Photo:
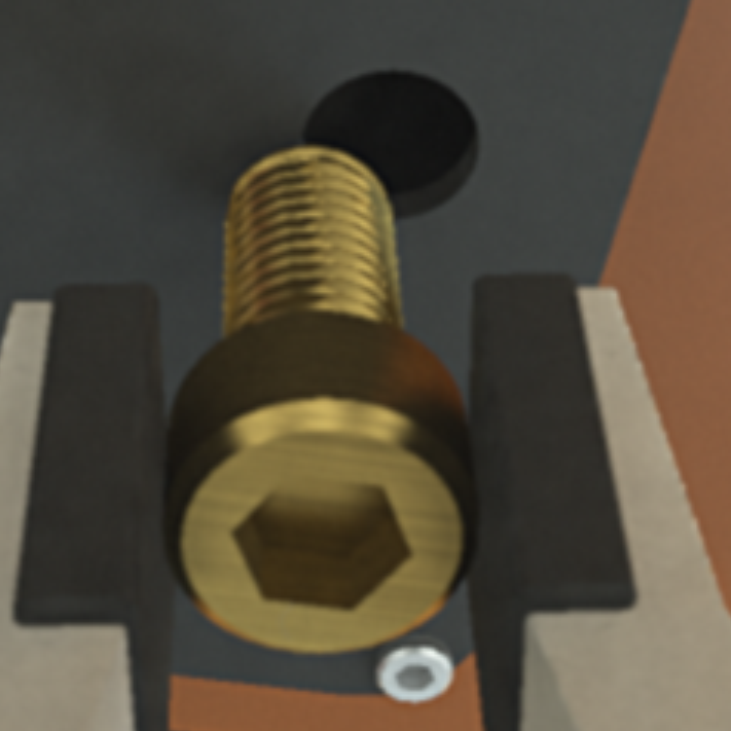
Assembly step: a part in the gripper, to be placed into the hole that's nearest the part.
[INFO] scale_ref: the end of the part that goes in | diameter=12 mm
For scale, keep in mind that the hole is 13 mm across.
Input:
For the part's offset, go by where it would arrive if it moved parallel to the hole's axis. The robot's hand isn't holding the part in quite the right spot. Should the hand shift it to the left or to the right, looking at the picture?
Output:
It should shift it to the right.
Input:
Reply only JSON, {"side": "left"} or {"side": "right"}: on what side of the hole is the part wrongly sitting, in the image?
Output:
{"side": "left"}
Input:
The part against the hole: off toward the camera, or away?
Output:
away
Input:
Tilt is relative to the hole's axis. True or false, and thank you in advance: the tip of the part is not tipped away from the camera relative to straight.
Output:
False
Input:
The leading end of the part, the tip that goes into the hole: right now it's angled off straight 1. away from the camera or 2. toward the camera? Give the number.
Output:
1
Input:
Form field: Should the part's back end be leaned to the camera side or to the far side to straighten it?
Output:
The back end should be leaned 5° to the far side.
